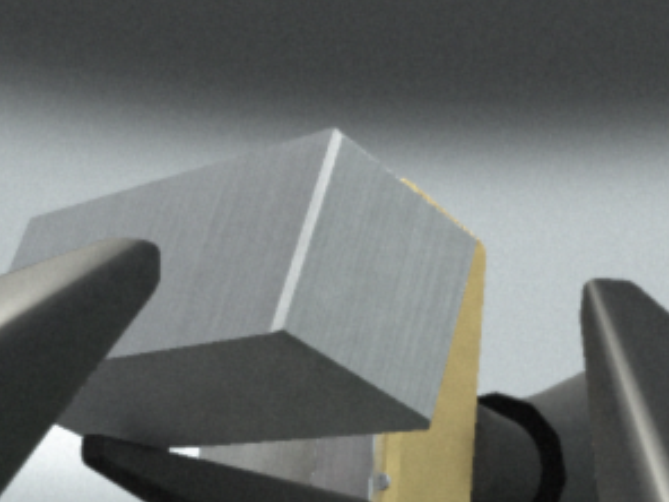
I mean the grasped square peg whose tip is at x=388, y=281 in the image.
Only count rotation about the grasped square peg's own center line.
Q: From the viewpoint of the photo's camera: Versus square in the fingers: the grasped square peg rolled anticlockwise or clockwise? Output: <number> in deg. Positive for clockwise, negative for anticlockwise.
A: 14
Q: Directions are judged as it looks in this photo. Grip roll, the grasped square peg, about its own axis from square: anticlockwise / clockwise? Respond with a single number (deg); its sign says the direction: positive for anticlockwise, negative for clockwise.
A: -14
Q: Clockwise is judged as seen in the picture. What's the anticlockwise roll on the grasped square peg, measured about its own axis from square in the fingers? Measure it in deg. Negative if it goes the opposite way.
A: -14
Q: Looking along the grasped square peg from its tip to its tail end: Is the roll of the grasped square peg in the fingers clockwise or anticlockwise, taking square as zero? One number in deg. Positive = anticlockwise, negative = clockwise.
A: -14
